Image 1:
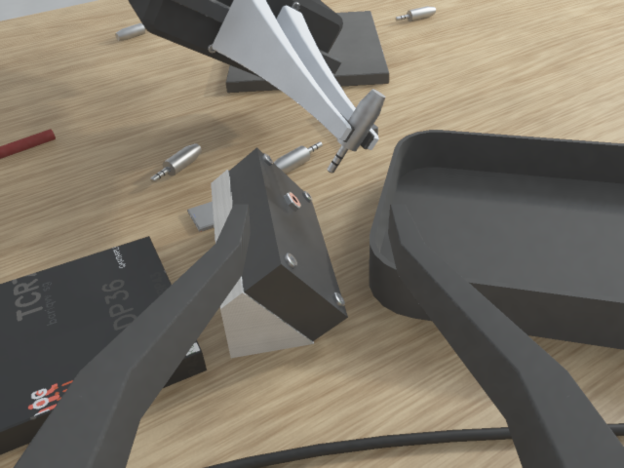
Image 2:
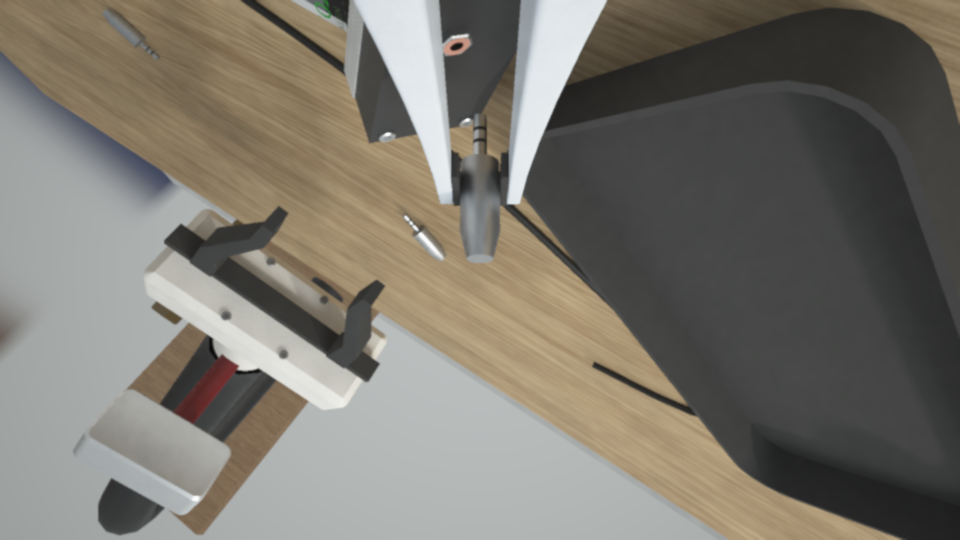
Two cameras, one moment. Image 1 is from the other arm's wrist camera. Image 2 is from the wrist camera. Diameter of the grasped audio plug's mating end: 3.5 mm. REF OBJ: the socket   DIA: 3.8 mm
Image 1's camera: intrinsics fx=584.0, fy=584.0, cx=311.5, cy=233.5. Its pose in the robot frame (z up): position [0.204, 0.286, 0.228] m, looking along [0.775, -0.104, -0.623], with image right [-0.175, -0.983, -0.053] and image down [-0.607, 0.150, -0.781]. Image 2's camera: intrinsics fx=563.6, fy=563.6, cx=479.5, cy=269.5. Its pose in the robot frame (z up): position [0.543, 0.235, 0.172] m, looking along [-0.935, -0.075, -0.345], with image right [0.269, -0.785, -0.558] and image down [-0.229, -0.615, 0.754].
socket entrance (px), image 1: (294, 199)
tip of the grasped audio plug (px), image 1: (329, 171)
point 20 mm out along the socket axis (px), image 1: (329, 172)
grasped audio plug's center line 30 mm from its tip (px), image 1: (366, 112)
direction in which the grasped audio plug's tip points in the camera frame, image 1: [-0.50, 0.77, 0.40]
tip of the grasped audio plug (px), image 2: (480, 115)
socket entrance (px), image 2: (456, 46)
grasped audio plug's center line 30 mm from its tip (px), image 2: (480, 222)
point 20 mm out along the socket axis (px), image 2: (480, 114)
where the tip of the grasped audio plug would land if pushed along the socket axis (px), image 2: (456, 46)
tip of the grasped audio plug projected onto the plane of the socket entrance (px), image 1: (294, 199)
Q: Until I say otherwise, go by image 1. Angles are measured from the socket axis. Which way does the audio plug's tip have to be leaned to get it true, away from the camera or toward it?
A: Toward
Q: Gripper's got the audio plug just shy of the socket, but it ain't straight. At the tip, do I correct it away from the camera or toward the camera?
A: Toward
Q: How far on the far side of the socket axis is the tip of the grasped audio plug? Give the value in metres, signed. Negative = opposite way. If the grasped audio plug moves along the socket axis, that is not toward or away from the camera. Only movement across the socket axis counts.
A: 0.0000
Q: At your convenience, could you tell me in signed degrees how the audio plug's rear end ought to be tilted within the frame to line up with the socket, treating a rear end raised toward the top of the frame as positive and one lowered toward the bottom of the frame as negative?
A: -19°
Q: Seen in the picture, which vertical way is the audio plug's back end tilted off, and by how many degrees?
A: Up, 19°
